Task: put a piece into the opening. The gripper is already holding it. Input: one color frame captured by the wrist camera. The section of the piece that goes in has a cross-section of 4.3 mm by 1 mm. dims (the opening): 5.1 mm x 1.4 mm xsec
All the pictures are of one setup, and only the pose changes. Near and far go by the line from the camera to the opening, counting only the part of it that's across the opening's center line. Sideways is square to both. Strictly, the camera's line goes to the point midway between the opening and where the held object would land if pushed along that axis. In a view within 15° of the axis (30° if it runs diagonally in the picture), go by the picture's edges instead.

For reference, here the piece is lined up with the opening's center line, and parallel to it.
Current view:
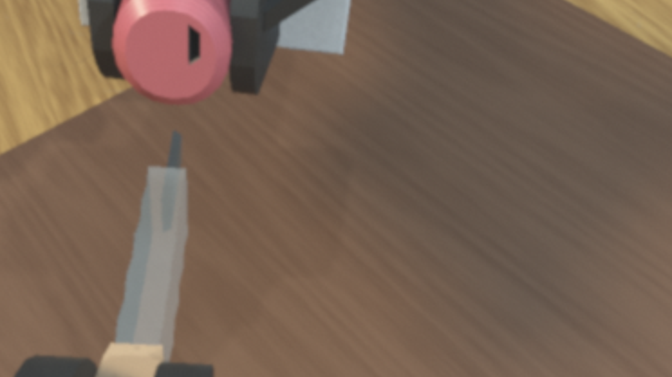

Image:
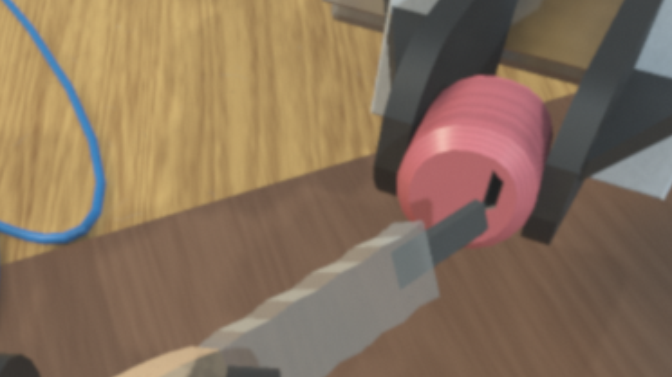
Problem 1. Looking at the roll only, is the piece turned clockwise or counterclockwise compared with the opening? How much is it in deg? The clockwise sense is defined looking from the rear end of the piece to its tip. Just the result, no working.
31 degrees counterclockwise
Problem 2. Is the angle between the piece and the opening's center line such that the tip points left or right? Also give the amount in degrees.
24 degrees right
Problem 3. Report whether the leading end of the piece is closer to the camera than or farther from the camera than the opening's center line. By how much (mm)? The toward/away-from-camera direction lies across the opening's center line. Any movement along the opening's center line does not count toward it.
2.1 mm closer

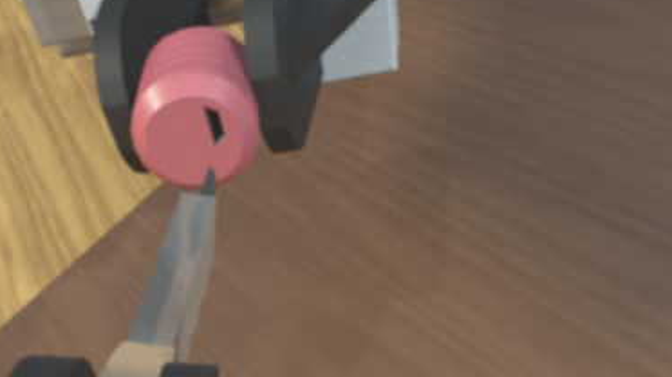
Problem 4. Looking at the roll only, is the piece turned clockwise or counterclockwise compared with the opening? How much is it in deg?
18 degrees clockwise
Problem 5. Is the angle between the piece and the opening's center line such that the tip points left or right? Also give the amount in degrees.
5 degrees right
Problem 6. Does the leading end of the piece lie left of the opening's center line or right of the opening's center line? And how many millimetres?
0.3 mm right
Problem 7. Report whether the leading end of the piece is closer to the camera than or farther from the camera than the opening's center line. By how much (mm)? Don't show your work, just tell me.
2.5 mm farther

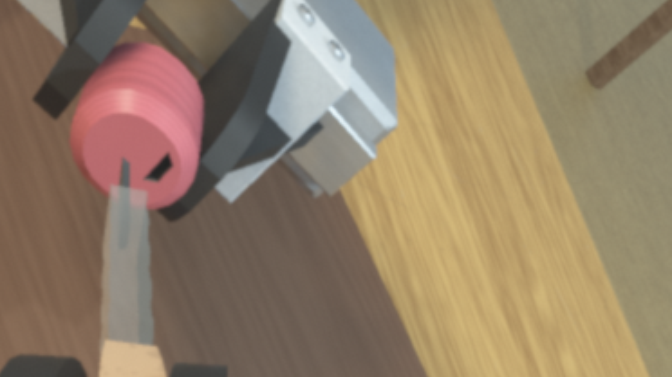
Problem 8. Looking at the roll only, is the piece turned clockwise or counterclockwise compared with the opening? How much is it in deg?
29 degrees counterclockwise
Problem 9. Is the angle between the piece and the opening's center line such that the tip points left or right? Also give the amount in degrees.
6 degrees left
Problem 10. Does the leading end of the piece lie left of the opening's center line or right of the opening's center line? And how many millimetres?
4.6 mm left
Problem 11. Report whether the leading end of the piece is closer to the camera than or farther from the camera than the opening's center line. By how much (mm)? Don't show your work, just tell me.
2.4 mm closer

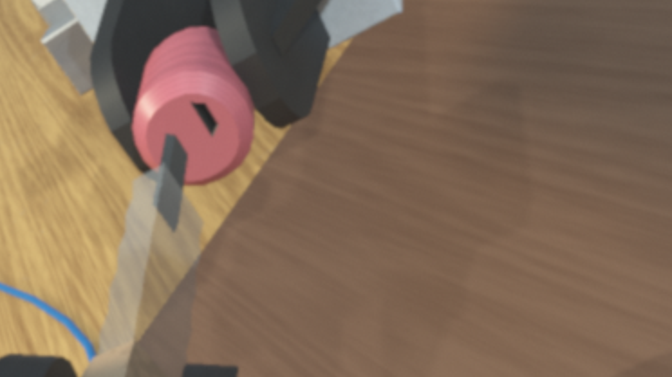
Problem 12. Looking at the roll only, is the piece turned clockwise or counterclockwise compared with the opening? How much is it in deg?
1 degree clockwise
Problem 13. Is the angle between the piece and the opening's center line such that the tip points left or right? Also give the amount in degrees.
0 degrees
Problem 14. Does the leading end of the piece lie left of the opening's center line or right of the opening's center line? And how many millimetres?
3.1 mm left
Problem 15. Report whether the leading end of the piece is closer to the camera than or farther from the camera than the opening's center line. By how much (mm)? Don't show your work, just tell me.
3.1 mm closer

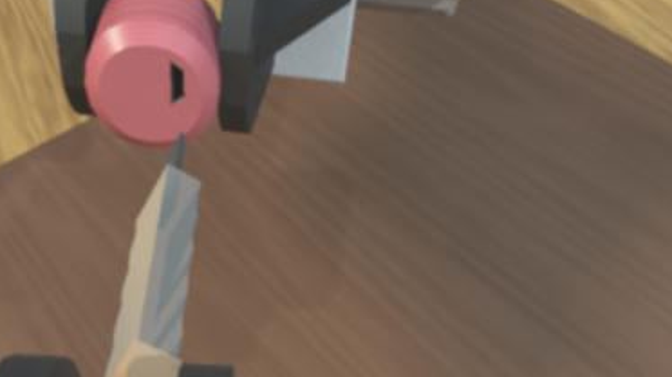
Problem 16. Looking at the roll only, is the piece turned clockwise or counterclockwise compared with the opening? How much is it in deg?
28 degrees clockwise
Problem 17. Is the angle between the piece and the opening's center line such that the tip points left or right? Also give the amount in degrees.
0 degrees
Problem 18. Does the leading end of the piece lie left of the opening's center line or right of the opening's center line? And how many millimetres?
1.2 mm right
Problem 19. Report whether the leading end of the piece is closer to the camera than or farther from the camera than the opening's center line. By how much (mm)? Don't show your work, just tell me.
2.9 mm farther

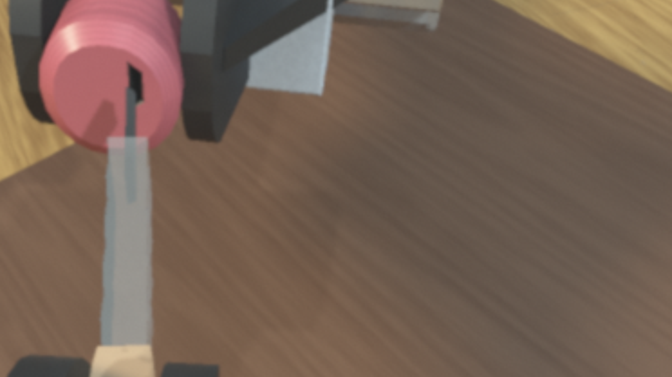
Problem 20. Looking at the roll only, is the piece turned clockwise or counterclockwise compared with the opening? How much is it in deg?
0 degrees
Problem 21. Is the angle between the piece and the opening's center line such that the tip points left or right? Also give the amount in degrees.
9 degrees left
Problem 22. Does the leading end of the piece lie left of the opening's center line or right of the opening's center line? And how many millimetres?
0.0 mm
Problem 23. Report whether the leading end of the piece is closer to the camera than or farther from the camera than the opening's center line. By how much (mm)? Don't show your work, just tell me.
0.1 mm closer

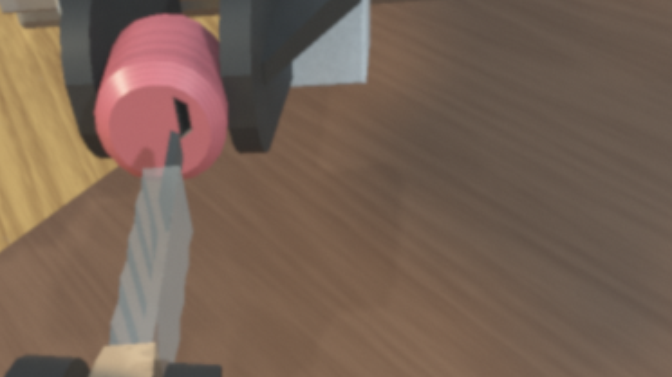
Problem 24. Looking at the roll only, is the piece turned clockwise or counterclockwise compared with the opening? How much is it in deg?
0 degrees
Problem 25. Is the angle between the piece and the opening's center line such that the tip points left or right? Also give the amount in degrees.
0 degrees
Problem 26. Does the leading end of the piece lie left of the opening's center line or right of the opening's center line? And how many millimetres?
0.1 mm left
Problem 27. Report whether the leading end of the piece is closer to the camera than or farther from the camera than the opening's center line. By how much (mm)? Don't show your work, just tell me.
0.2 mm closer
